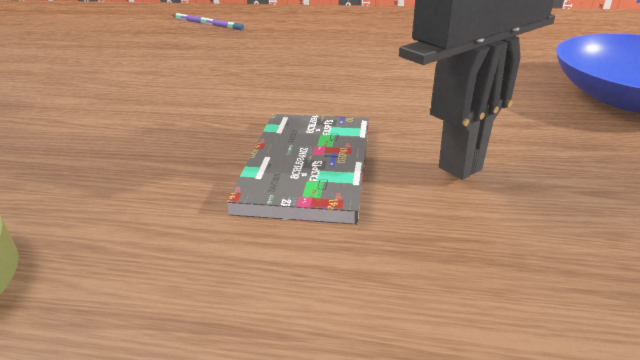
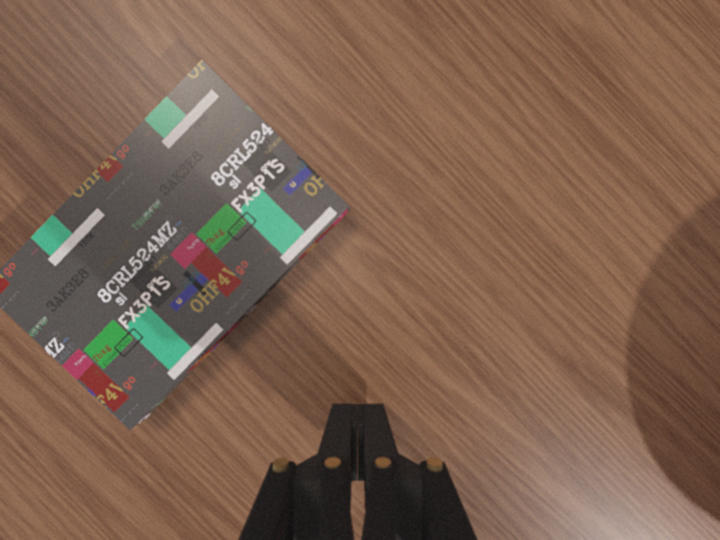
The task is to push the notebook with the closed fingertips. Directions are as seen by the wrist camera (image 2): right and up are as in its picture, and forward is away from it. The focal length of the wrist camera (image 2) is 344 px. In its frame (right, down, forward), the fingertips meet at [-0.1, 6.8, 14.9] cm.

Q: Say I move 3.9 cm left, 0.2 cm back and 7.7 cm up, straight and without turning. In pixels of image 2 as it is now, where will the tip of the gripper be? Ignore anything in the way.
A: [265, 250]

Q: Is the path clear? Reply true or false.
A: false
